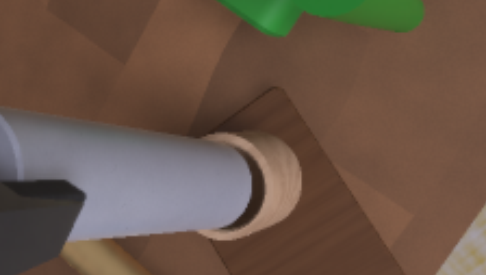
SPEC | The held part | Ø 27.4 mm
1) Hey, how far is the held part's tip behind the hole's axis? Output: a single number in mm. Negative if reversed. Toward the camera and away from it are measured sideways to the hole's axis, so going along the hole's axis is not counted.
0
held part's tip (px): (210, 185)
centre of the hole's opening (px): (221, 186)
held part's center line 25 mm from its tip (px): (176, 183)
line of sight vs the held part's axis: 23°
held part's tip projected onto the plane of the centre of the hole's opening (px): (219, 183)
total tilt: 6°
